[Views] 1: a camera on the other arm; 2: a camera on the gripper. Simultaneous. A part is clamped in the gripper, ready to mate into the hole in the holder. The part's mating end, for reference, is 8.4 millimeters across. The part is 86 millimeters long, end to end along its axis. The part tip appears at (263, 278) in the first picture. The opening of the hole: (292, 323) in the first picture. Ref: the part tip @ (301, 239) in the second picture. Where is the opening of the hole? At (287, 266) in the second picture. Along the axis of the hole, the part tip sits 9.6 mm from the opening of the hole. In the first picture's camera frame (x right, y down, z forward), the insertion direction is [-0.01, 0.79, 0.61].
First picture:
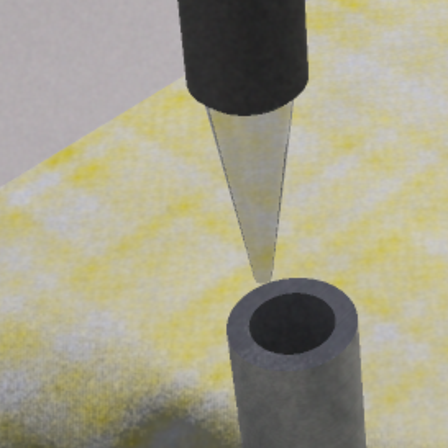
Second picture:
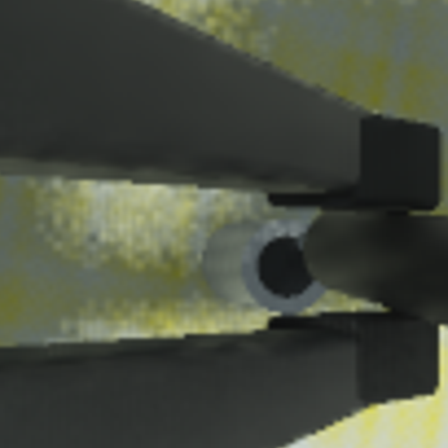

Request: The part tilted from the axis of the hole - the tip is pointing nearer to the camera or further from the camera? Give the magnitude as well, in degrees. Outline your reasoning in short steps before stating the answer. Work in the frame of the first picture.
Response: If it were straight, the part would be seen about 47° from end-on
It's seen about 49° from end-on
Its back end leans 49 - 47 = 2° further from the camera, so its tip points nearer to the camera
Final answer: Nearer, 2°
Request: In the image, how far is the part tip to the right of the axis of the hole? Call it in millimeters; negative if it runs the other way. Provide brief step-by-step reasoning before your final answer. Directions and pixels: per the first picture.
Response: Tip at (263, 278), hole at (292, 323)
Gap along the axis ≈ 9.6 mm
Pushed straight in, it lands at (271, 347)
Its miss has a component of 23.8 px to the left
Scale that way ≈ 9.97 px/mm
Offset = 23.8 / 9.97 = 2.4 mm
Final answer: -2.4
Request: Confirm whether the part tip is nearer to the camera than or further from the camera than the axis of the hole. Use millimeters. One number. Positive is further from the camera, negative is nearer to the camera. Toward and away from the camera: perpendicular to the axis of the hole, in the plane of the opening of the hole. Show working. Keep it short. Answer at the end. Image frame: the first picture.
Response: The first picture: tip at (263, 278), hole at (292, 323)
The second picture: tip at (301, 239), hole at (287, 266)
Let g be the gap along the axis, d the offset away from the first picture's camera, and s the offset to the right in the first picture
s ≈ -2.4 mm
In the first picture it looks 4.7 mm out along the axis: 0.71 g + 0.71 d + 0.01 s = 4.7
In the second picture it looks -3.8 mm across the axis (down is positive): 0.71 d + 0.71 s = -3.8
Solving: g = 9.6 mm, d = -3.0 mm
Final answer: -3.0
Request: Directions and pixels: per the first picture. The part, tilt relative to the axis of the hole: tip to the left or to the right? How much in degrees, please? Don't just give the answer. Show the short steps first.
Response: Tip at (263, 278)
20 mm back along its center line: (250, 111)
If it were straight, that would be at (244, 116)
The difference has a component of 6.0 px to the right
At about 11.29 px/mm, that's 6.0 / 11.29 = 0.5 mm
Its back end leans asin(0.5 / 20) = 1° that way, so its tip points to the left
Final answer: Left, 1°
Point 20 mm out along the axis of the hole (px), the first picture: (277, 174)
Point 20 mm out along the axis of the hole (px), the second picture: (320, 269)
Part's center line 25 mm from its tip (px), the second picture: (348, 249)
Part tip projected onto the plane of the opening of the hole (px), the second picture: (286, 239)
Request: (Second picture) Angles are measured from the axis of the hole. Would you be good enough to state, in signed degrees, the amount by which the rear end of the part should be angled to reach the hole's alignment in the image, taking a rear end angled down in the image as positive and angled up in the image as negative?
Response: -3°
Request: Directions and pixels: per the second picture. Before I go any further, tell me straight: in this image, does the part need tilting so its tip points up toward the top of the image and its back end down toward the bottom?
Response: No
